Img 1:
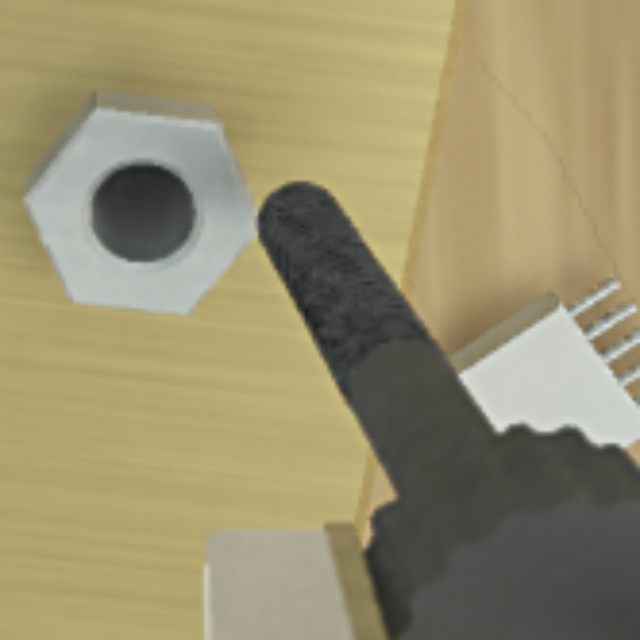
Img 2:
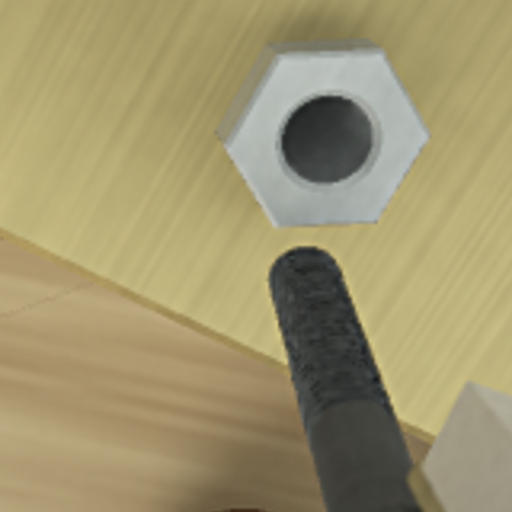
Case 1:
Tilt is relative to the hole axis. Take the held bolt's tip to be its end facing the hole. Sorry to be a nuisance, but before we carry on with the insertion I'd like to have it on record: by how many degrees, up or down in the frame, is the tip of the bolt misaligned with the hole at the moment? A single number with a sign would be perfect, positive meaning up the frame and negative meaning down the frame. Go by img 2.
+6°

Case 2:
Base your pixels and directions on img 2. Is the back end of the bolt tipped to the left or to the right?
left

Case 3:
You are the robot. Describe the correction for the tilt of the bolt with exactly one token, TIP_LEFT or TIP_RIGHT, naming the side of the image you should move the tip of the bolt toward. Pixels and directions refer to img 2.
TIP_LEFT

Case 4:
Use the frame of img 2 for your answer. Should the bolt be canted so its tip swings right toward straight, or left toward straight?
Left

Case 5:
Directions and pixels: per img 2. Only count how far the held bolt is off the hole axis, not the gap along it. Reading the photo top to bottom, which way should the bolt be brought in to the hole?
Toward the top

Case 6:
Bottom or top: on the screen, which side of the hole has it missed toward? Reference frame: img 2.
bottom

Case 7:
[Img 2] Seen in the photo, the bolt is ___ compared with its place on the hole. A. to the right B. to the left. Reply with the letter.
B

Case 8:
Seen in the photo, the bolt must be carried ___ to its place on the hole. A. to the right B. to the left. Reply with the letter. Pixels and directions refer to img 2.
A
